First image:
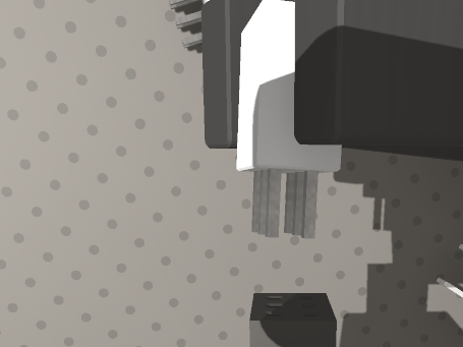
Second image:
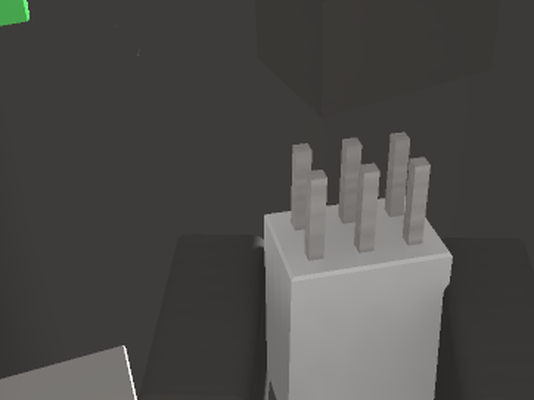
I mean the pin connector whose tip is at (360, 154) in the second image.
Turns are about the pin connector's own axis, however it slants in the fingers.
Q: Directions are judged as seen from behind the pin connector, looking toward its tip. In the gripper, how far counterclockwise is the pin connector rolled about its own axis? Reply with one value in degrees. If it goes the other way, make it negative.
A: -17

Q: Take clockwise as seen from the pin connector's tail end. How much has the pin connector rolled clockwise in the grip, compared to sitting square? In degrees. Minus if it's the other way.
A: 17

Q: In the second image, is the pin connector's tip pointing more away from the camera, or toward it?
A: Toward

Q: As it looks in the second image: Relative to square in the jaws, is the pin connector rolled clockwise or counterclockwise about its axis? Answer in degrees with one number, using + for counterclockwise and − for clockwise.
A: 17

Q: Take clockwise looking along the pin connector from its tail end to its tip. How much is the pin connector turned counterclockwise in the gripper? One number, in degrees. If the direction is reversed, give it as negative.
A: -17
